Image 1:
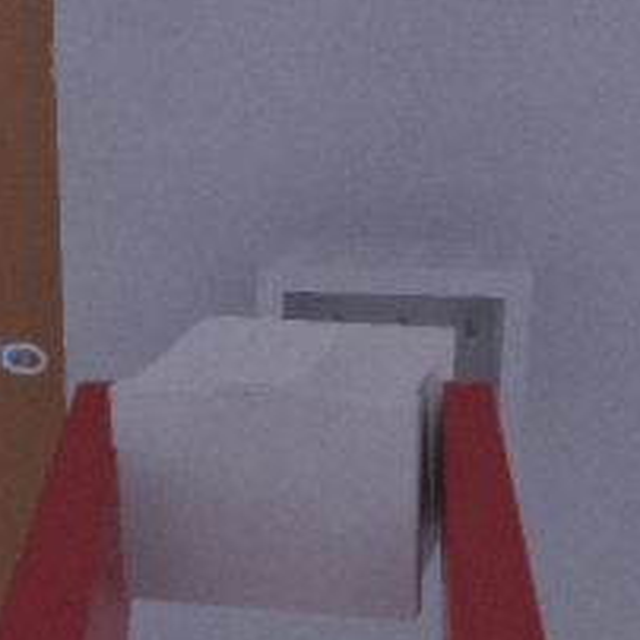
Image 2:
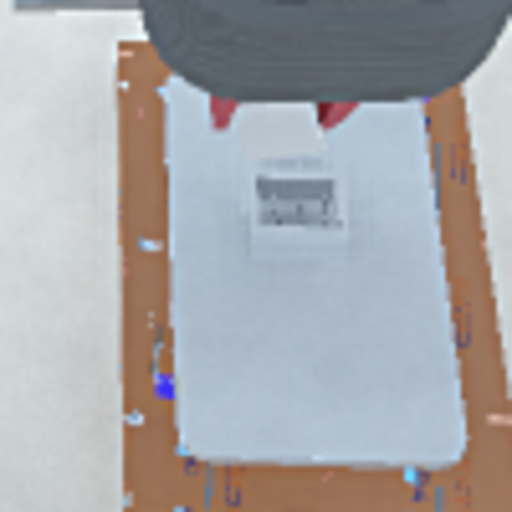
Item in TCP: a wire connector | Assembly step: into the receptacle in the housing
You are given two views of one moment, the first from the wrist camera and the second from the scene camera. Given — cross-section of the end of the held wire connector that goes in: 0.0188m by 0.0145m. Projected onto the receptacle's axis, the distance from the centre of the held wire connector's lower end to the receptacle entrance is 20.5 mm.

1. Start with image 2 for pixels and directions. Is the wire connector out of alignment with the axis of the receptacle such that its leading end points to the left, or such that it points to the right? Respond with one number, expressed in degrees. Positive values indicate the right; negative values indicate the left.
12
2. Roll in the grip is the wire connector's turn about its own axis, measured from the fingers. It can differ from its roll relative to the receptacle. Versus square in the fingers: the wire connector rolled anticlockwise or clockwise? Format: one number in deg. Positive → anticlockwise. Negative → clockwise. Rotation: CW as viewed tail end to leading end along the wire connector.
0
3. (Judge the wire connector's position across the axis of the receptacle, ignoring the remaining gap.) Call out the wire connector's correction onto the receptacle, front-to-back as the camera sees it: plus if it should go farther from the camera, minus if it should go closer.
-2.4 mm
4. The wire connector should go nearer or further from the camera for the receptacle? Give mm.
Nearer, 2.4 mm.
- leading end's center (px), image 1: [331, 413]
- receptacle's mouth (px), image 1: [391, 376]
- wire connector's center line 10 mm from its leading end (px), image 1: [299, 456]
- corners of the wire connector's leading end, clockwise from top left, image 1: [208, 314], [454, 326], [452, 510], [215, 494]
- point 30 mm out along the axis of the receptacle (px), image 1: [402, 500]
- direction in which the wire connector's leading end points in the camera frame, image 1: [0.19, -0.34, 0.92]
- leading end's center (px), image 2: [281, 134]
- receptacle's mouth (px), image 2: [297, 202]
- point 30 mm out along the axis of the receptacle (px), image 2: [308, 118]
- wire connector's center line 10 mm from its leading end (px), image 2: [276, 106]
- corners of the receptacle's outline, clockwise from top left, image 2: [256, 177], [335, 179], [339, 227], [259, 225]
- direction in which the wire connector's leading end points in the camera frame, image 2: [0.23, 0.76, 0.61]
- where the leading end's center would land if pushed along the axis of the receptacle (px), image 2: [275, 191]
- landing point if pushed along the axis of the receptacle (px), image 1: [333, 339]
